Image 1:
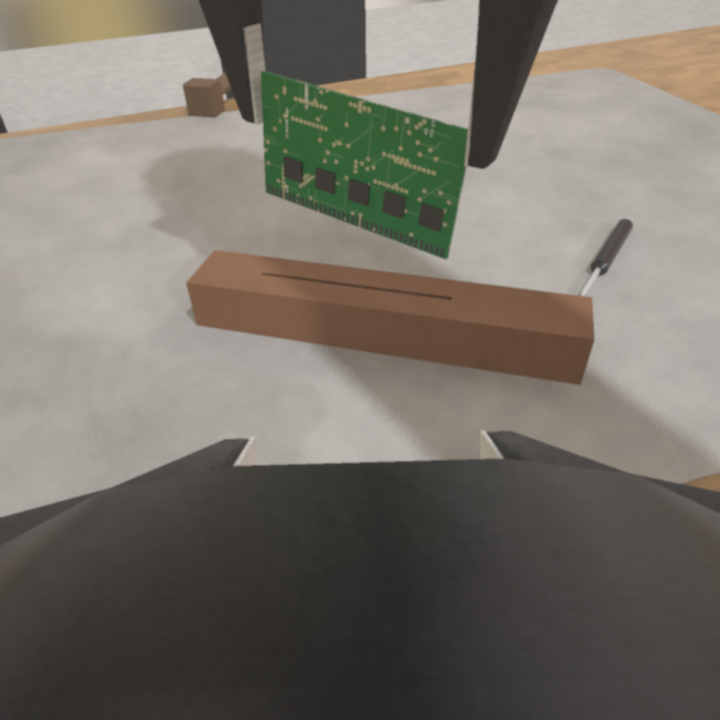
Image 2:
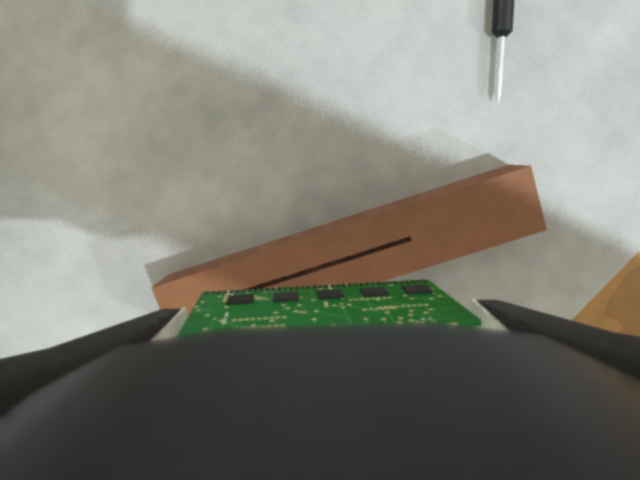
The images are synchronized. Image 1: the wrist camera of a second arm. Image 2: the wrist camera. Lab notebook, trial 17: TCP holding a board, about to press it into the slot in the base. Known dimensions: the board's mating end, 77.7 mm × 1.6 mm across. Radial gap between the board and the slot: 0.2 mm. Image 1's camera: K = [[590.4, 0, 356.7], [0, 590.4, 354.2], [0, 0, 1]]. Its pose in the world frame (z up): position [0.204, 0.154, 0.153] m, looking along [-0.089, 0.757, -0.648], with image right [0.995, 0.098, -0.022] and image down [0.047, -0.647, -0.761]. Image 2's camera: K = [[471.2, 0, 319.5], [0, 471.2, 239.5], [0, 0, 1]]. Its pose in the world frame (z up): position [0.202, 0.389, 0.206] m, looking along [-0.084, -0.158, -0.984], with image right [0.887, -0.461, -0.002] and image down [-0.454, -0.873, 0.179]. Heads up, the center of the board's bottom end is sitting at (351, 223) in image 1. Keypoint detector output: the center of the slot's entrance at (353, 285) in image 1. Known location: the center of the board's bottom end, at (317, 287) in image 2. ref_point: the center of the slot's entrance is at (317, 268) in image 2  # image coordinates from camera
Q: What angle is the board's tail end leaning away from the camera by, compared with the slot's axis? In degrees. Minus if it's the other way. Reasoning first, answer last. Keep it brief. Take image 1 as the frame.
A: If it were straight, the board would be seen about 62° from end-on
It's seen about 60° from end-on
Its tail end leans 62 - 60 = 2° towards the camera, so its leading end points away from the camera
=> -2
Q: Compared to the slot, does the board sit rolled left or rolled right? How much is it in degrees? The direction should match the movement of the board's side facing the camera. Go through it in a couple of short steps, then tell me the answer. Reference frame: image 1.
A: Across its leading end, its midline runs from (270, 193) to (442, 257)
Matched to the slot, that would run from (256, 204) to (451, 243)
So it's rolled about 16° left
=> left, 16°
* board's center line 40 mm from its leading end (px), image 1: (358, 113)
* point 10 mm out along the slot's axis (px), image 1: (352, 263)
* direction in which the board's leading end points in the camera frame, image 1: [-0.07, 0.74, 0.67]
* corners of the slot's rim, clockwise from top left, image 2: (228, 294), (407, 237), (408, 241), (230, 298)
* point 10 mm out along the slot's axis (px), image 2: (317, 274)
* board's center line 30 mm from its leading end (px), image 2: (326, 314)
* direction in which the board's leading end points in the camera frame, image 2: [-0.09, -0.16, 0.98]
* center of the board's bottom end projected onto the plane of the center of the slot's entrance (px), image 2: (318, 268)
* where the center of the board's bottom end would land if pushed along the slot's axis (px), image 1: (353, 285)
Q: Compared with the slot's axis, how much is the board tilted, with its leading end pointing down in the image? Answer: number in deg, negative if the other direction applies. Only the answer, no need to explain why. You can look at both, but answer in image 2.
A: 1
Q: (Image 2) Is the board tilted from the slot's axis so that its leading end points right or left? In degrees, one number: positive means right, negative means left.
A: -5
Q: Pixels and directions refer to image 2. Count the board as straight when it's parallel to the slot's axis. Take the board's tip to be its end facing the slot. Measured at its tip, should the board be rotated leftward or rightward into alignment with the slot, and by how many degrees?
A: Rightward, 5°
